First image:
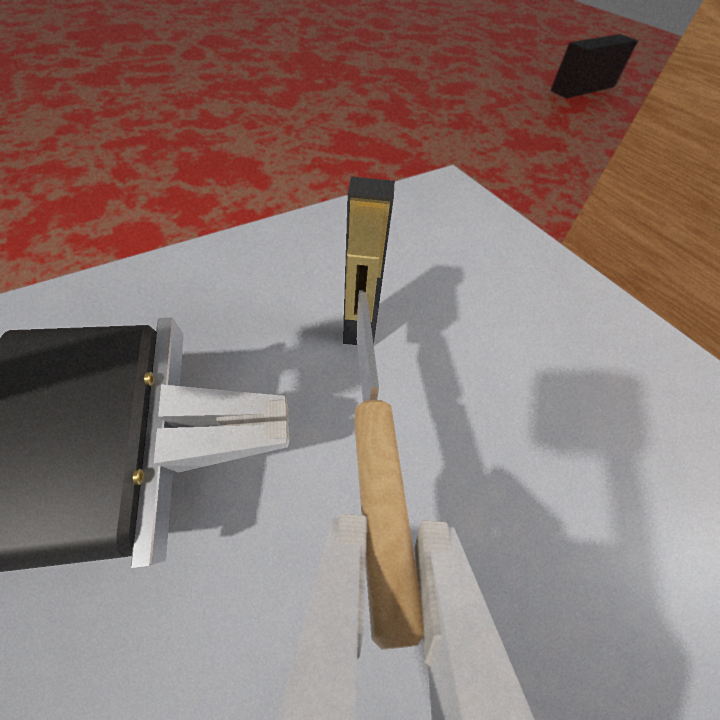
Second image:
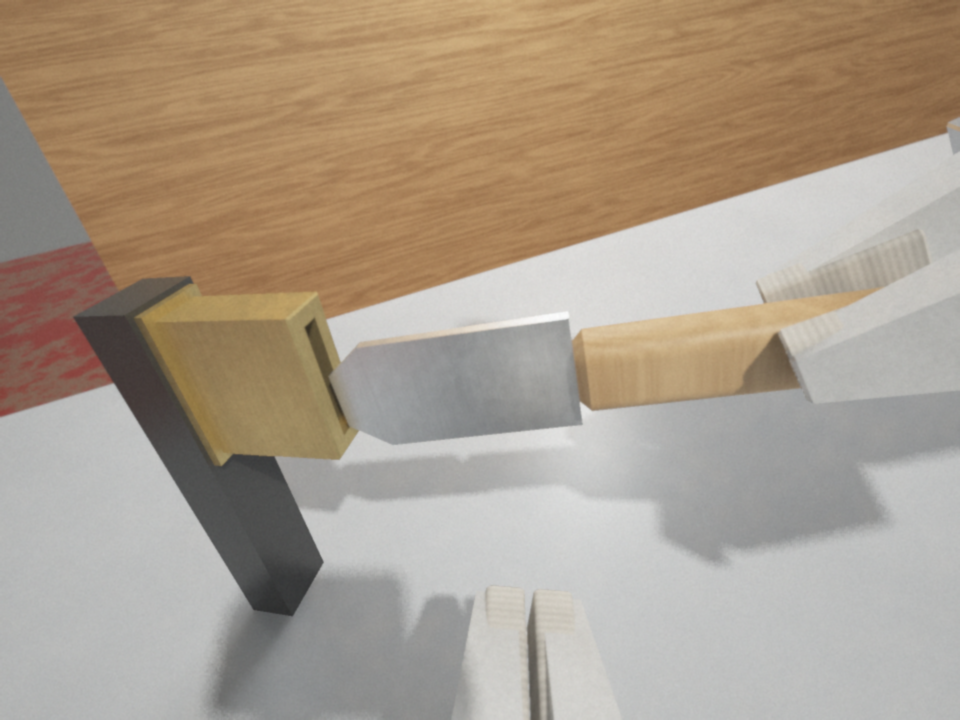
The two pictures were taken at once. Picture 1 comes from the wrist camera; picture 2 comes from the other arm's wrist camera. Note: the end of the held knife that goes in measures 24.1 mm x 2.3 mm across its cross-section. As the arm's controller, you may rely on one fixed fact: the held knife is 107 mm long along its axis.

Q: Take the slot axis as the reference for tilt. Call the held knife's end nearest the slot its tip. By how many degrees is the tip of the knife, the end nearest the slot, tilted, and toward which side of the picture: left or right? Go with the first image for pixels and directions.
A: 9° to the left

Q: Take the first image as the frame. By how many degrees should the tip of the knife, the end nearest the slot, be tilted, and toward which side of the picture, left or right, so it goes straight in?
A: 9° to the right

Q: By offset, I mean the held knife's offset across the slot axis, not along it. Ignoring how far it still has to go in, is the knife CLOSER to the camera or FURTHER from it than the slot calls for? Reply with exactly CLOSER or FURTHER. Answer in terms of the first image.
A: FURTHER

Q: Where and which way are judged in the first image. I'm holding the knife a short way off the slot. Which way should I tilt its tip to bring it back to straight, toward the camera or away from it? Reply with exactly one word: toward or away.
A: toward

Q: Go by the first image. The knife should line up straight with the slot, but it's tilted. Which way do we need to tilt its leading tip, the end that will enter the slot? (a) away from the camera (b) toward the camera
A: b
